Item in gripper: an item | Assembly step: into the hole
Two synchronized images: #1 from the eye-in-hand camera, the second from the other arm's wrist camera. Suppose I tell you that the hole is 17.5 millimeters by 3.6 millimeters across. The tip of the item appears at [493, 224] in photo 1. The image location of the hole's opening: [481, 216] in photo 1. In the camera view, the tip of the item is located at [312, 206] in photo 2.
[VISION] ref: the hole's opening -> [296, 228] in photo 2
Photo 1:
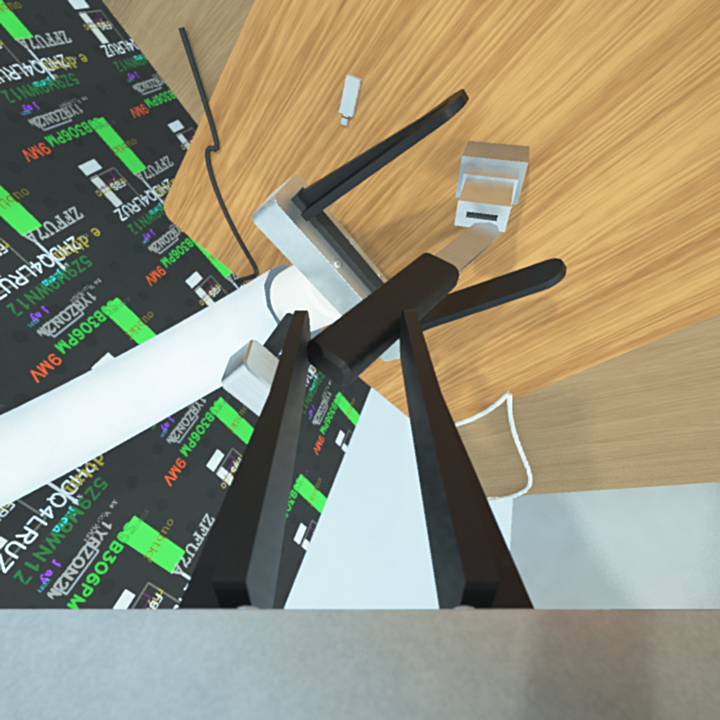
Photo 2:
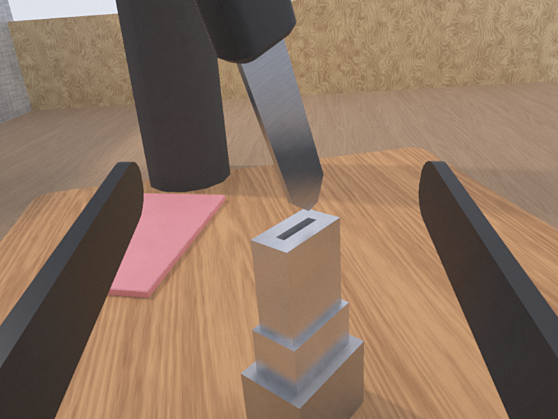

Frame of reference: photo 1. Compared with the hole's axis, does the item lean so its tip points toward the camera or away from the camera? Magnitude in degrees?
1° toward

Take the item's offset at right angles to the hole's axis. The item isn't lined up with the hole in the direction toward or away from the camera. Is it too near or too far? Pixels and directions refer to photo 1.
Too far

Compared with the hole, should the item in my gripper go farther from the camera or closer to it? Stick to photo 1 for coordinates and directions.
It should go closer to the camera.

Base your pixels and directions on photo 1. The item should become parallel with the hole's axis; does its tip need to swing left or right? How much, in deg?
21° left

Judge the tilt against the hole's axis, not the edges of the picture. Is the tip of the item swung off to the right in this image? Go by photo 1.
Yes.

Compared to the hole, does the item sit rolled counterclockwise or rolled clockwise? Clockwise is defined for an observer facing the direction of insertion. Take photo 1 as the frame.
Clockwise

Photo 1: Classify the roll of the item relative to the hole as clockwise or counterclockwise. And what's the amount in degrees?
6° clockwise
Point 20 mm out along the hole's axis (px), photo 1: [477, 232]
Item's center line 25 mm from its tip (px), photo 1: [471, 242]
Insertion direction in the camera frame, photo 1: [0.31, -0.65, 0.69]
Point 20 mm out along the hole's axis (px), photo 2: [293, 171]
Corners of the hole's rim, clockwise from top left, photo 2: [275, 237], [308, 217], [316, 219], [284, 240]
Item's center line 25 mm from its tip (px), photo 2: [292, 146]
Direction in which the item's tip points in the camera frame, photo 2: [0.28, 0.72, 0.64]
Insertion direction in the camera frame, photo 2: [0.07, 0.91, 0.41]
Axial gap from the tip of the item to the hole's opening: 5.6 mm
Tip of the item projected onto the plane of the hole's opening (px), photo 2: [312, 221]
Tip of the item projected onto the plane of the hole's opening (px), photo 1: [494, 220]
